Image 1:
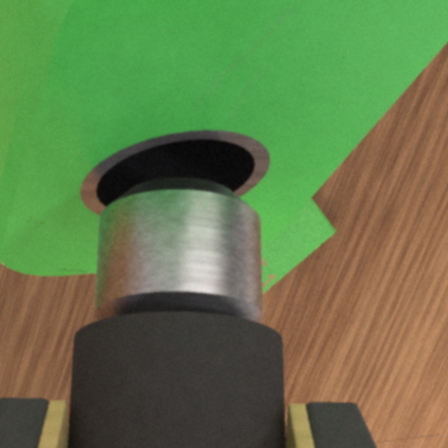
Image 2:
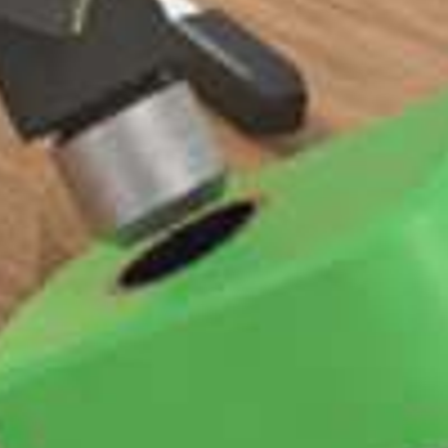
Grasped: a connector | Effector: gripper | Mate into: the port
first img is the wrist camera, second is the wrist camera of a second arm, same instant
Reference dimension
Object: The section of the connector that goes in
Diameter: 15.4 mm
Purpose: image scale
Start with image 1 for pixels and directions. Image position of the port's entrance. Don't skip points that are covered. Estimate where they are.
(176, 180)
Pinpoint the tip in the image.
(180, 201)
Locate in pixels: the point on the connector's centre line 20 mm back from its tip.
(177, 408)
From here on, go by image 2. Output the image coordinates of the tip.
(174, 224)
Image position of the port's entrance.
(186, 244)
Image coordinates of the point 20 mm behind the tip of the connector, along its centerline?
(77, 46)
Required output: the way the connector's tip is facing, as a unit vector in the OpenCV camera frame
[0.47, 0.87, -0.11]
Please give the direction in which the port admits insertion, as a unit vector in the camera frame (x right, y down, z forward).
[0.51, 0.85, 0.09]
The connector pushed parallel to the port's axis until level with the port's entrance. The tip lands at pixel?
(186, 244)
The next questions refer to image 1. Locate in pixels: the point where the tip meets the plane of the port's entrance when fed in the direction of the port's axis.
(175, 180)
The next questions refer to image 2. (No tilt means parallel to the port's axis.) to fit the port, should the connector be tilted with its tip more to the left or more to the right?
right
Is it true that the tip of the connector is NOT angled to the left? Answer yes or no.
no
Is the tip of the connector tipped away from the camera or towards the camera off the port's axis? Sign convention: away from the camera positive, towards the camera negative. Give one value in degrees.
-11
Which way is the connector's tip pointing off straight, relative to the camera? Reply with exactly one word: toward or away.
toward
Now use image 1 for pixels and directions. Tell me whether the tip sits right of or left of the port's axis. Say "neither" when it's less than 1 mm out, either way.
neither
